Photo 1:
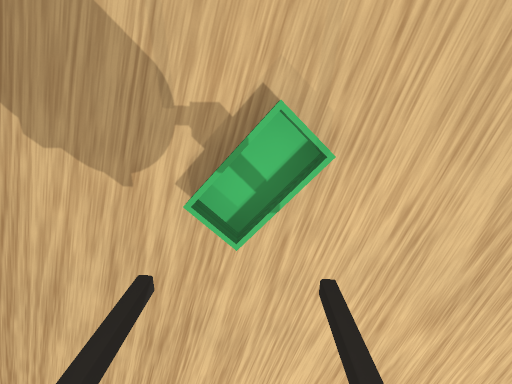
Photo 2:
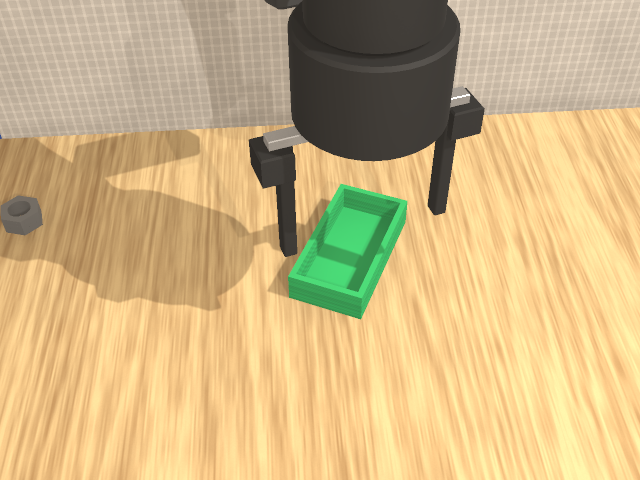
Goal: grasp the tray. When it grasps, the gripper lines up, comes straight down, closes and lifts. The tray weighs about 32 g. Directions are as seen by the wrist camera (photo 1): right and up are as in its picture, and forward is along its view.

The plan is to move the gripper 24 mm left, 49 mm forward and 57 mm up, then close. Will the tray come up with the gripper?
Yes
